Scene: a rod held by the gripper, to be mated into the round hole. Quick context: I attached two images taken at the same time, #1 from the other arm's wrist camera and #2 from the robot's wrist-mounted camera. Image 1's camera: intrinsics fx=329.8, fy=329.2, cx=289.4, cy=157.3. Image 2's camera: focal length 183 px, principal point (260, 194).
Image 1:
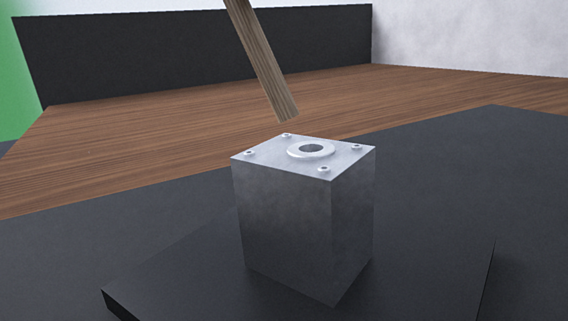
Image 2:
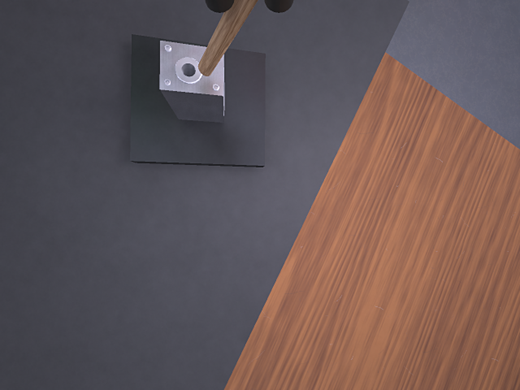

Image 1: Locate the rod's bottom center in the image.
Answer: (289, 119)

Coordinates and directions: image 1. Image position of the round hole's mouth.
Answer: (311, 147)

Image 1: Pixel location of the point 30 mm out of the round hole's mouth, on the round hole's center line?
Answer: (307, 70)

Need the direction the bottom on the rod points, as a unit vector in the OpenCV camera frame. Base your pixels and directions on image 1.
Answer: [0.42, 0.90, 0.10]

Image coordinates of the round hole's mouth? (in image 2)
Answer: (188, 69)

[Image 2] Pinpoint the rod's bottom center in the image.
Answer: (204, 69)

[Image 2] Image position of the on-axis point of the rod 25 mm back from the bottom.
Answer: (218, 44)

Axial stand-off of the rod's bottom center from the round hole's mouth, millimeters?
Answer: 9.4 mm

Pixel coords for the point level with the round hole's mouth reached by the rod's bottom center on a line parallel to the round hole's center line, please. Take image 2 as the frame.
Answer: (206, 77)

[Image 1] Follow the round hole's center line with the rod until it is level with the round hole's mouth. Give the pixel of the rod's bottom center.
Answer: (291, 140)

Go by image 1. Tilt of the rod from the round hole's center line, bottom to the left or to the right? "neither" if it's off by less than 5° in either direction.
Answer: right

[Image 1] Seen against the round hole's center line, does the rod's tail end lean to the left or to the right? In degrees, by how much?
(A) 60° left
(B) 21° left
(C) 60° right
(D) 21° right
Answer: B

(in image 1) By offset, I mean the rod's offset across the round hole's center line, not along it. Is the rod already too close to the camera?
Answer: No

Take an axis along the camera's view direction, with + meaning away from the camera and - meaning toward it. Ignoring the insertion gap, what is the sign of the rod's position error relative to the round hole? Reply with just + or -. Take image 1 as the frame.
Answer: +

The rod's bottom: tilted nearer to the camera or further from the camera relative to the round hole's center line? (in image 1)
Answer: nearer

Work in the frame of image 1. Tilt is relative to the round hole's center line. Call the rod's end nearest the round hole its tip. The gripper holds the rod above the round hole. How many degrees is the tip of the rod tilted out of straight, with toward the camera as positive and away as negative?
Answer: +14°

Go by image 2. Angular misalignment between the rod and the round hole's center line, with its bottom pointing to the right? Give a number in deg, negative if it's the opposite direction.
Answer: -25
